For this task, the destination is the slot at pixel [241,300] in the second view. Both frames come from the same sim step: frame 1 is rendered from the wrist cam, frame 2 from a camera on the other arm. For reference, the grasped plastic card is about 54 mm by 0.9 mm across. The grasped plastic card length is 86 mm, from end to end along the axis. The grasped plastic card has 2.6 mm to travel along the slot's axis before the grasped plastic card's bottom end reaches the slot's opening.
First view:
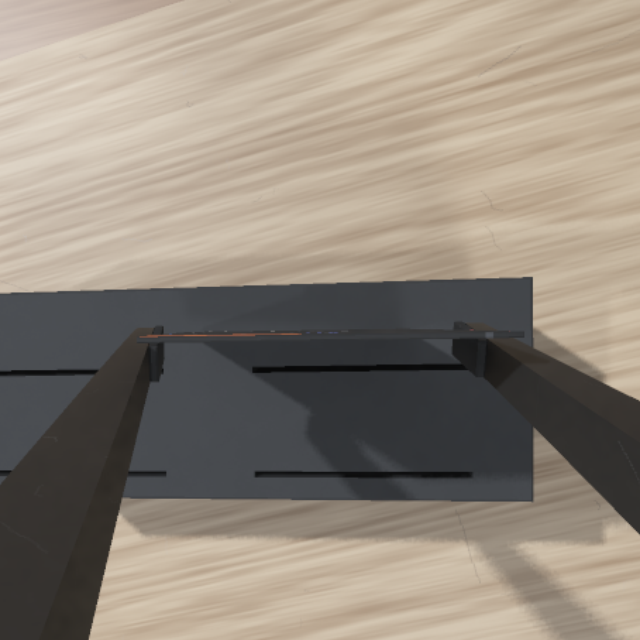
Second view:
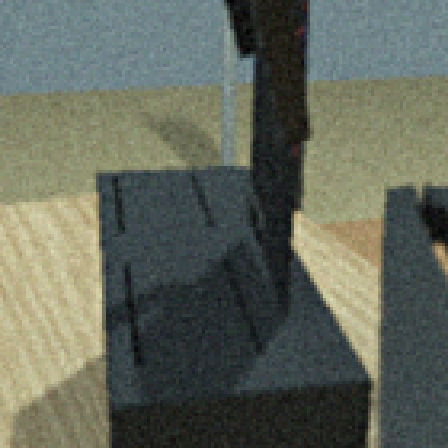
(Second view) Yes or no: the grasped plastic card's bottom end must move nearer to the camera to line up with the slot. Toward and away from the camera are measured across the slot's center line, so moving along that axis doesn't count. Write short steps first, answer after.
Tip at x=265, y=262, slot at x=241, y=300
Gap along the axis ≈ 2.6 mm
Pushed straight in, it lands at x=265, y=271
Its miss has a component of 28.9 px further from the camera
Scale that way ≈ 1.65 px/mm
Offset = 28.9 / 1.65 = 17.5 mm
=> yes
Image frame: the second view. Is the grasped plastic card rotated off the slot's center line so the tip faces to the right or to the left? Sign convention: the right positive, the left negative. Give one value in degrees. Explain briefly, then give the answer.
Tip at x=265, y=262
30 mm back along its center line: x=270, y=160
If it were straight, that would be at x=268, y=157
The difference has a component of 2.9 px to the right
At about 3.89 px/mm, that's 2.9 / 3.89 = 0.7 mm
Its tail end leans asin(0.7 / 30) = 1° that way, so its tip points to the left
=> -1
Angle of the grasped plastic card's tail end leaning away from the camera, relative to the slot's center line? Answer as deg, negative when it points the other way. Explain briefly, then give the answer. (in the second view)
If it were straight, the grasped plastic card would be seen about 66° from end-on
It's seen about 61° from end-on
Its tail end leans 66 - 61 = 5° nearer to the camera, so its tip points further from the camera
=> -5
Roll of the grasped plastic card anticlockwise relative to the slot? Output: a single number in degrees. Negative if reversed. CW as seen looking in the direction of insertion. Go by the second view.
0
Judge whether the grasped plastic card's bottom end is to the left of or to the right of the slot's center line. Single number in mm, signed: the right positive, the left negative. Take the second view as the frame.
6.2
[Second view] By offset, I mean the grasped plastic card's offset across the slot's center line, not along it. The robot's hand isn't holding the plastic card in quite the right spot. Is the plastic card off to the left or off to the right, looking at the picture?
It's off to the right.
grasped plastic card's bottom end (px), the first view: x=295, y=332
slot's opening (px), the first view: x=360, y=368
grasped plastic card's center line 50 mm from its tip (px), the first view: x=309, y=334
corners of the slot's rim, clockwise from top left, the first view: x=255, y=366, x=468, y=363, x=469, y=369, x=255, y=372
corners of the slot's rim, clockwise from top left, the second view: x=222, y=258, x=227, y=258, x=265, y=352, x=258, y=353
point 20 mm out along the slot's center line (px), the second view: x=241, y=226
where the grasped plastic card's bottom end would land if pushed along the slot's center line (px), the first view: x=296, y=331
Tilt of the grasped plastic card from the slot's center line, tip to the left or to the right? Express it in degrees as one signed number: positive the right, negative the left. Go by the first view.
-5
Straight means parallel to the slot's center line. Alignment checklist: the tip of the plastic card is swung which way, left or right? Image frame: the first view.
left
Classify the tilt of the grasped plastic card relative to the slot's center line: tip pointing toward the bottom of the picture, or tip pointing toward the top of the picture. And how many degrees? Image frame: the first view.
down, 1 degree
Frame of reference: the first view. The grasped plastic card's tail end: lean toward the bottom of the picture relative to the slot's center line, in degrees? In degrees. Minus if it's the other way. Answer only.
-1
